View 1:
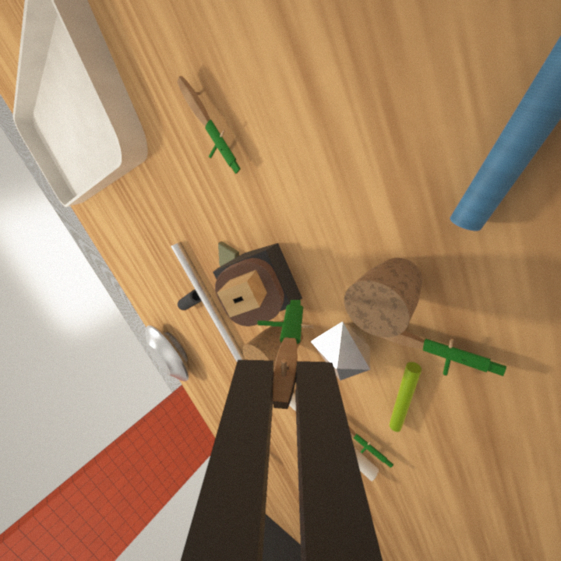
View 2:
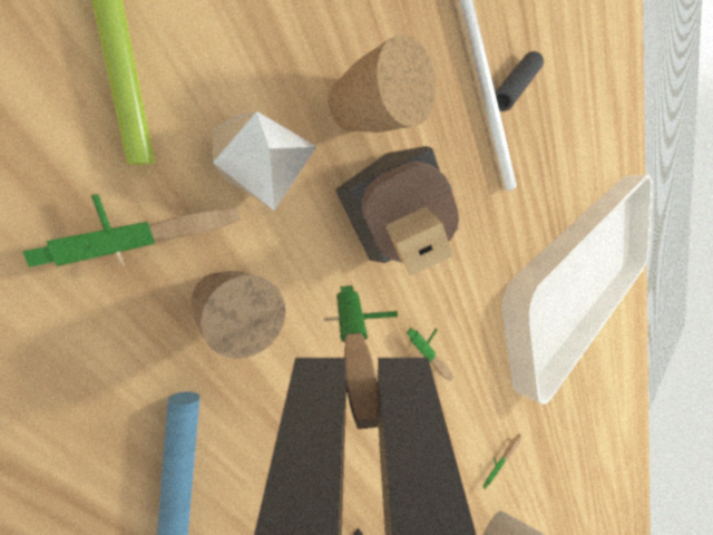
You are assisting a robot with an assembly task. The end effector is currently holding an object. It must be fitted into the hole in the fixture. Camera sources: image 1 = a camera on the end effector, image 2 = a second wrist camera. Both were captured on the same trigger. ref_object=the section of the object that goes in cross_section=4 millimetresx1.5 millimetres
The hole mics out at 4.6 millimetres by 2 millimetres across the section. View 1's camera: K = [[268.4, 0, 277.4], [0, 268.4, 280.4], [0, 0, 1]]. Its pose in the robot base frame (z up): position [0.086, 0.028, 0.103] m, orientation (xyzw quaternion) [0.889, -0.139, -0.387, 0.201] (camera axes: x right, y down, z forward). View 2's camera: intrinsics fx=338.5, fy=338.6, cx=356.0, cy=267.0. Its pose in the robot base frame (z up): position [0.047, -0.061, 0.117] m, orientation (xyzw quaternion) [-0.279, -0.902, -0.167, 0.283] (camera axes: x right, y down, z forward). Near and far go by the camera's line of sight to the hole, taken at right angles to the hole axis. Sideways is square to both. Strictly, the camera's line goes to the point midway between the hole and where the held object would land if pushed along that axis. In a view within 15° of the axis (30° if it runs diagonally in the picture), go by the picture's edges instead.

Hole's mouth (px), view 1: [238, 299]
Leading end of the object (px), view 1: [295, 301]
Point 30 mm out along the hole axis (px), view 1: [213, 333]
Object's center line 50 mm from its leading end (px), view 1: [281, 400]
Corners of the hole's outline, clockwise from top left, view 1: [233, 299], [241, 296], [243, 300], [234, 303]
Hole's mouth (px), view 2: [425, 250]
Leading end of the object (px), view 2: [346, 287]
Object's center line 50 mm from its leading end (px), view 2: [366, 417]
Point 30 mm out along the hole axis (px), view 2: [461, 297]
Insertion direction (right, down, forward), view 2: [-0.13, -0.45, 0.88]
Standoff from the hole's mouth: 10.8 mm
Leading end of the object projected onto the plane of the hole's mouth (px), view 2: [343, 271]
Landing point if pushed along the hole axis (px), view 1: [298, 291]
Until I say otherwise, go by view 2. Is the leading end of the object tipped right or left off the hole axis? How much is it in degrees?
0 degrees
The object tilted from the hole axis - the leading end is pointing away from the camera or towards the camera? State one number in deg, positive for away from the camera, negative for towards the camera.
+4
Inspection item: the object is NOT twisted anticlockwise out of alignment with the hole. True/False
True
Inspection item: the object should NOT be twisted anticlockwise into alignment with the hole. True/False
False
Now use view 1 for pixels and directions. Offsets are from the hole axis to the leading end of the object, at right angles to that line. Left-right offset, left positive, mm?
-22.6 mm
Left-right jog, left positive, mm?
22.6 mm
